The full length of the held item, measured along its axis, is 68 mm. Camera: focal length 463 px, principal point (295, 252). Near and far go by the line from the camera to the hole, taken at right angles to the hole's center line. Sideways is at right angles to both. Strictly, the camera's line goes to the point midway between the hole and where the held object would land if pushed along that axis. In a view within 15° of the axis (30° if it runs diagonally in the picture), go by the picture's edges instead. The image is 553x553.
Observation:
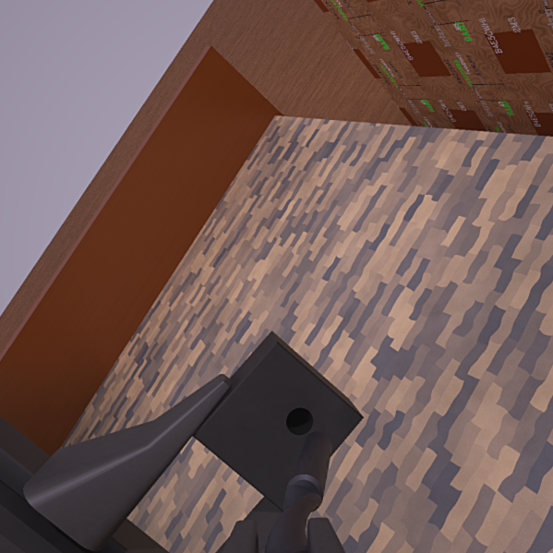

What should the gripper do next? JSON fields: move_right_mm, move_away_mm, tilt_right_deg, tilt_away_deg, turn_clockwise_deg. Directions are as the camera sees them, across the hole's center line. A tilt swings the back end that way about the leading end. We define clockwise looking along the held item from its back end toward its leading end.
{"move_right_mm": -2.1, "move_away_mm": -4.2, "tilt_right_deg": 12, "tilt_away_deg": 10, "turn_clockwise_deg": 0}

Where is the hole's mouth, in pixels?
(299, 421)

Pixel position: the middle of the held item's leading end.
(317, 445)

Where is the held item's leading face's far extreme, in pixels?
(322, 456)

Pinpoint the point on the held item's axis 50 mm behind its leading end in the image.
(289, 548)

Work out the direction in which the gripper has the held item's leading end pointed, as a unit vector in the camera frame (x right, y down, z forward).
[0.14, 0.09, 0.99]

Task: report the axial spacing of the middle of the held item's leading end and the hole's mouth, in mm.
9.5 mm

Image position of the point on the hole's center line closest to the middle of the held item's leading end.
(304, 434)

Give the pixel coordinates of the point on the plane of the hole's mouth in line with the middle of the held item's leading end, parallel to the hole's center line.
(312, 431)

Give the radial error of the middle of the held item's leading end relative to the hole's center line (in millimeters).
4.7 mm
